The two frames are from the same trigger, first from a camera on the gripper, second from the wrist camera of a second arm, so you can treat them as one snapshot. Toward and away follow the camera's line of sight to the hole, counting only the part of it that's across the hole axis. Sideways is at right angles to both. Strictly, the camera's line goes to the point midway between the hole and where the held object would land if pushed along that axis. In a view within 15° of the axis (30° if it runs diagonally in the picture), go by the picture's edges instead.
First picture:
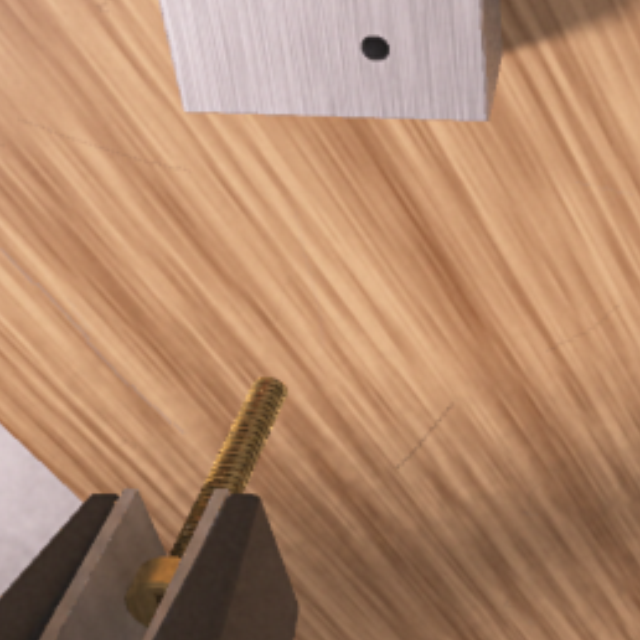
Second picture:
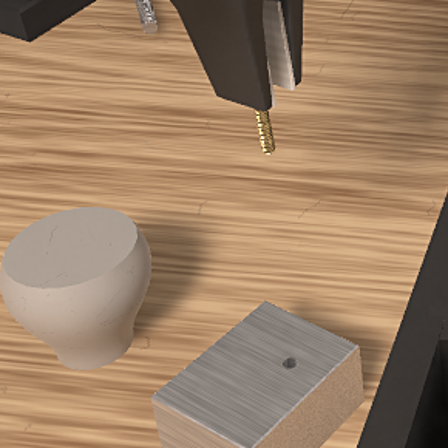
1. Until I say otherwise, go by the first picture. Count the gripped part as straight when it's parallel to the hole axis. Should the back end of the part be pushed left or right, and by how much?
Right, 4°

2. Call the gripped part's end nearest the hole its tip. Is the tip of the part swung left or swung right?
It's swung right.

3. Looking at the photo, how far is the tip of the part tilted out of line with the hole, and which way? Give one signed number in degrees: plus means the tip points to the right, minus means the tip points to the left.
4°

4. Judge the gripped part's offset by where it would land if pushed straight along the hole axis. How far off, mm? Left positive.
-2 mm

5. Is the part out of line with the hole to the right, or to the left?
right

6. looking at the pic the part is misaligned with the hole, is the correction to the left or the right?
to the left
